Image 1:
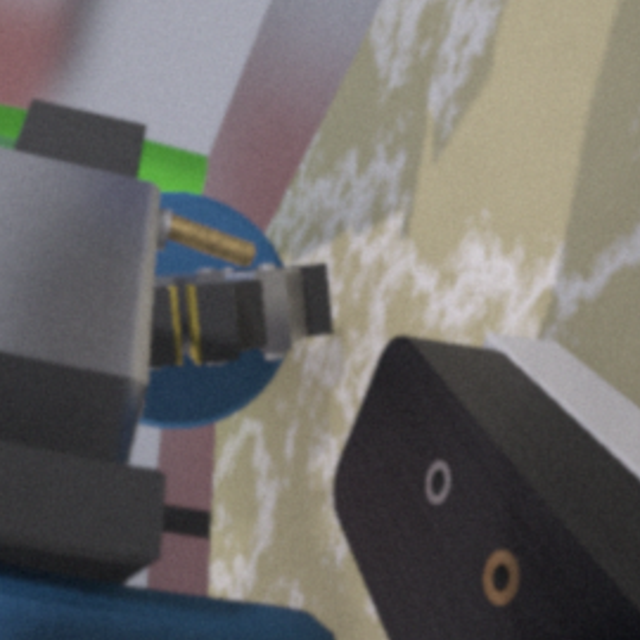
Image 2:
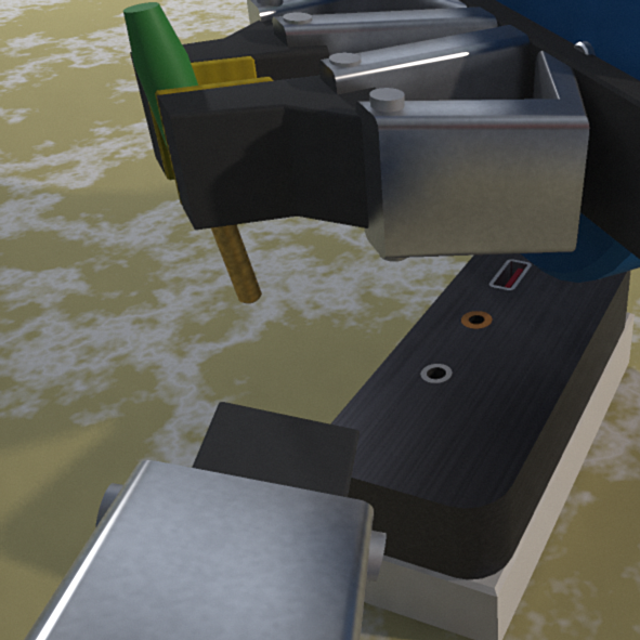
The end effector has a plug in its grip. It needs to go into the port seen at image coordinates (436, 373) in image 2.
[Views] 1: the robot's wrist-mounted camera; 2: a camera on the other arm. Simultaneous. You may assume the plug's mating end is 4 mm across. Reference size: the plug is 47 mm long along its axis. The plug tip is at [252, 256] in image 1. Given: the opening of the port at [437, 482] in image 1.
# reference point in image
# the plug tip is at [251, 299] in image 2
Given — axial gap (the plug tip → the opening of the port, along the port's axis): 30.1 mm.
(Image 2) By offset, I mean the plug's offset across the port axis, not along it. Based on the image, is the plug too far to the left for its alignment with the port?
Yes

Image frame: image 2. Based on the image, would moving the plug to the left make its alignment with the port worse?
Yes

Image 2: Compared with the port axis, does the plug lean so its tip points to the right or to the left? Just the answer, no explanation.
right

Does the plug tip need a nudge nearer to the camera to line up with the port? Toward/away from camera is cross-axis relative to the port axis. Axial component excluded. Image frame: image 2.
no

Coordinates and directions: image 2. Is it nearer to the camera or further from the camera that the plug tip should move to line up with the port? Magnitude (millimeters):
10.3 mm further
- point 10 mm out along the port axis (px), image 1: [376, 477]
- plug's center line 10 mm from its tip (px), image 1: [192, 234]
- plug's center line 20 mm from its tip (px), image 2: [211, 192]
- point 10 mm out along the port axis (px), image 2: [433, 335]
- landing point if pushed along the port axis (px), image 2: [282, 429]
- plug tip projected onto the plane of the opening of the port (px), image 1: [421, 293]
